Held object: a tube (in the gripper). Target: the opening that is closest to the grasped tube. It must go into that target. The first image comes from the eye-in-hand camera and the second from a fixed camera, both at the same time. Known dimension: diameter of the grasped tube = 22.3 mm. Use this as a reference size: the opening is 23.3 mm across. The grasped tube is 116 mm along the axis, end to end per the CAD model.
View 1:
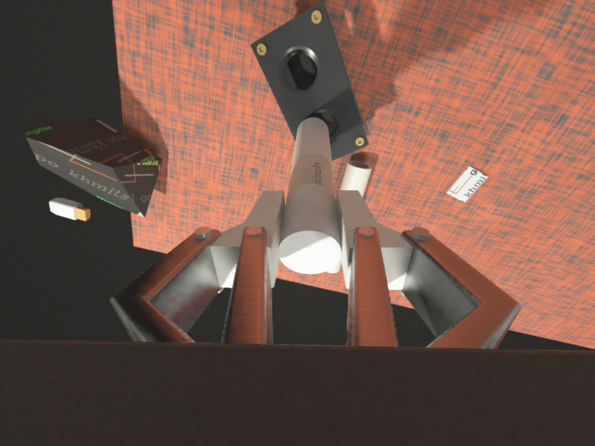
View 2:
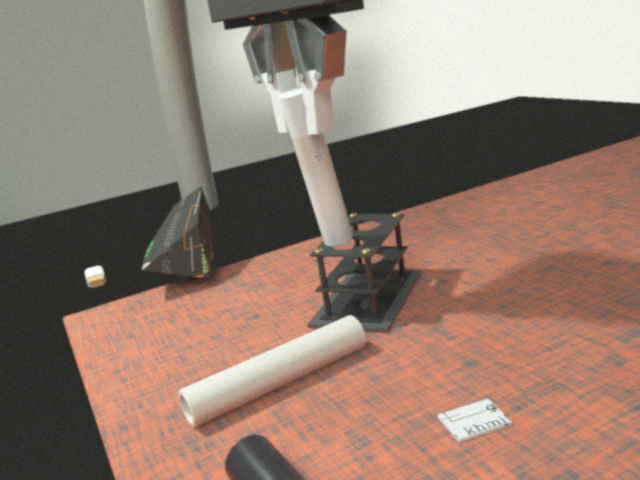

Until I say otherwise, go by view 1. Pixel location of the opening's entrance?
(323, 129)
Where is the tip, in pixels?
(312, 133)
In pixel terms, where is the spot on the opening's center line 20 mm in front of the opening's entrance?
(324, 135)
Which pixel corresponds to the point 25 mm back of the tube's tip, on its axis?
(312, 147)
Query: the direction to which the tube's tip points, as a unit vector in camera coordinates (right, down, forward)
[0.04, -0.64, 0.77]
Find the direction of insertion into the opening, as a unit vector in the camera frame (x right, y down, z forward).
[0.03, -0.49, 0.87]
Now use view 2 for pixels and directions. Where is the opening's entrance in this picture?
(347, 242)
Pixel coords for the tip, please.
(338, 239)
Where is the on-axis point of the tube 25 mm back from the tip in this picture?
(330, 210)
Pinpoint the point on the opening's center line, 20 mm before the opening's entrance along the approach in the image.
(344, 217)
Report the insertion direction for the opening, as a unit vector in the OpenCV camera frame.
[0.14, 0.93, 0.35]
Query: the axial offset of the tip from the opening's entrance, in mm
1.9 mm
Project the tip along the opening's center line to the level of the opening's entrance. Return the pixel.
(339, 242)
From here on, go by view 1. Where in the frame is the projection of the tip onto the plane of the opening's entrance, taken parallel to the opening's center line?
(312, 132)
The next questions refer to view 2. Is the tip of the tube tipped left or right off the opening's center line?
Right
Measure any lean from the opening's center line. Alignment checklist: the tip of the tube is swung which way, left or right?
right
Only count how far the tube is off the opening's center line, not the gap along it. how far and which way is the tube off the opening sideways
6.3 mm left
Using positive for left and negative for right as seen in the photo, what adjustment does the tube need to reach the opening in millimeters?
-6.3 mm
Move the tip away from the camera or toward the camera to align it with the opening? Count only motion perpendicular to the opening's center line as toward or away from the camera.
Toward
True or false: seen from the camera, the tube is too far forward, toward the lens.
False
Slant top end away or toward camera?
away
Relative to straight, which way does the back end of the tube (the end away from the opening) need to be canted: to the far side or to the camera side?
Far side
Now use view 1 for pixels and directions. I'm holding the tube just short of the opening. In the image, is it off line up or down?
down
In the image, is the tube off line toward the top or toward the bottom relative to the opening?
Toward the bottom
